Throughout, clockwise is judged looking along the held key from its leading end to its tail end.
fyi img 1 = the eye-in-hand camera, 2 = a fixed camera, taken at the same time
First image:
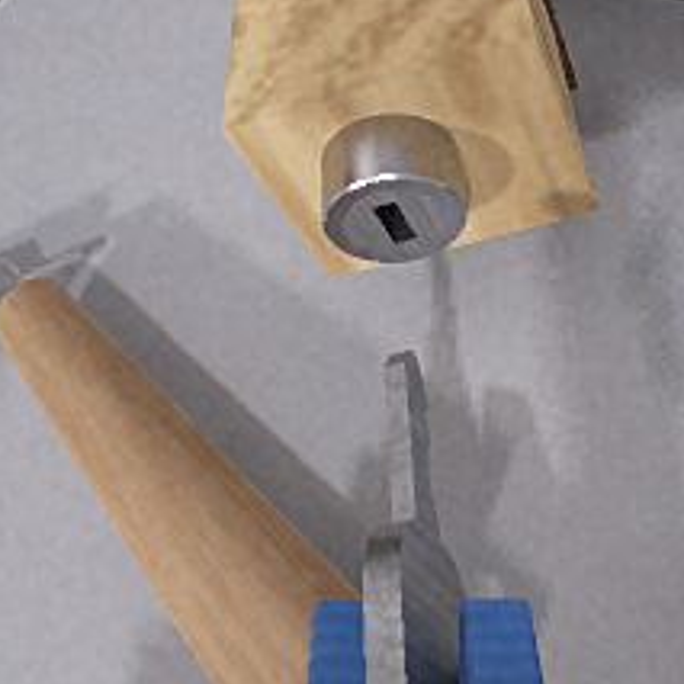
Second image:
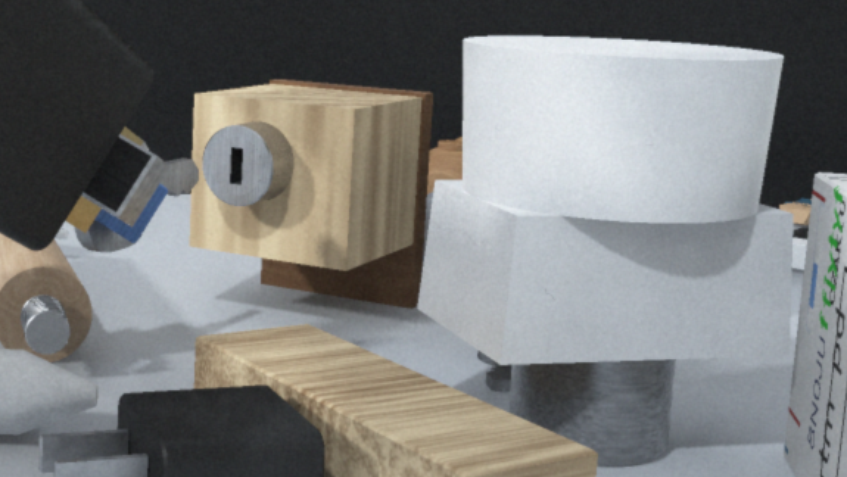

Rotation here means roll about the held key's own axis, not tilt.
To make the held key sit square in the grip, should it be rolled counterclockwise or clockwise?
counterclockwise
